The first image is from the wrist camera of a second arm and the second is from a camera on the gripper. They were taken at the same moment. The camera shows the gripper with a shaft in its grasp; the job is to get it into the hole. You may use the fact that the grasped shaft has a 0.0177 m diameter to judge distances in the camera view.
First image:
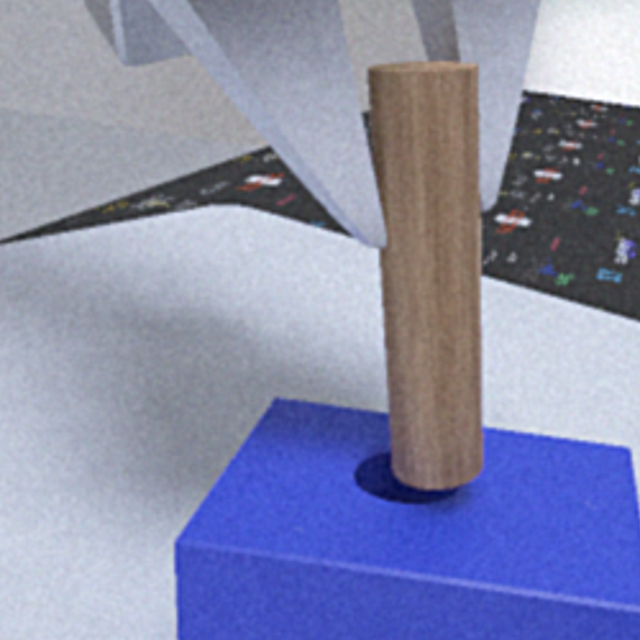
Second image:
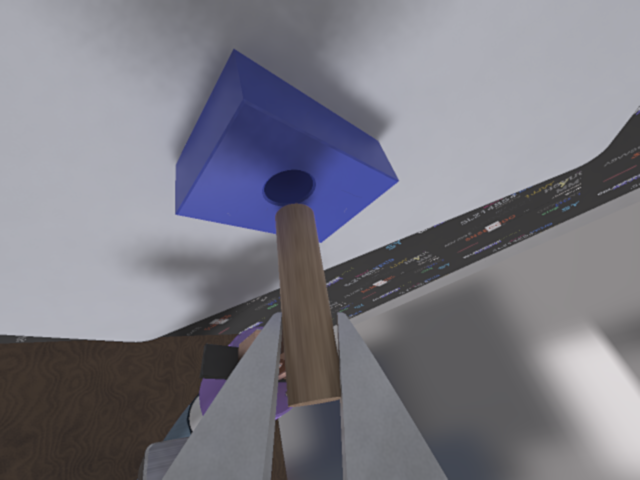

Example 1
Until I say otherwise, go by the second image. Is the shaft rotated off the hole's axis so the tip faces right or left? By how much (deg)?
Right, 6°
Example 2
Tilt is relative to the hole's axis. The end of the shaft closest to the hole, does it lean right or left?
It leans right.
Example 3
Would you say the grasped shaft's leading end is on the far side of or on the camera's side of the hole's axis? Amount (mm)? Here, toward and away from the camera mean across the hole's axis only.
Far side, 10.4 mm
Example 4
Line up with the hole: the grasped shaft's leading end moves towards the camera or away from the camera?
Towards
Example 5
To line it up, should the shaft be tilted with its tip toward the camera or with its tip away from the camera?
Tilt it 5° with its tip toward the camera.
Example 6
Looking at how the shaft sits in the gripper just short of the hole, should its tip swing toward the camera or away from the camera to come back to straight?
Its tip should swing 5° toward the camera.
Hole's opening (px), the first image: [406, 473]
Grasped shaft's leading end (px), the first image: [437, 465]
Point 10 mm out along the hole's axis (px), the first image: [410, 430]
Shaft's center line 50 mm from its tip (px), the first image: [428, 208]
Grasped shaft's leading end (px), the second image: [294, 216]
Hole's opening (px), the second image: [289, 189]
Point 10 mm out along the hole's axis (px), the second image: [294, 207]
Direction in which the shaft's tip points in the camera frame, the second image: [-0.14, -0.81, 0.56]
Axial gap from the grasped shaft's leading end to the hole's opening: 7.5 mm
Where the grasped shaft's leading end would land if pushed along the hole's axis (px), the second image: [291, 203]
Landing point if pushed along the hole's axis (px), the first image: [434, 497]
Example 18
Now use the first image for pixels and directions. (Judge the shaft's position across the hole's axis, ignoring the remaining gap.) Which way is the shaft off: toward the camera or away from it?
Toward the camera, 8.6 mm.
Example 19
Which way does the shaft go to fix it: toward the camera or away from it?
Away from the camera, 8.6 mm.
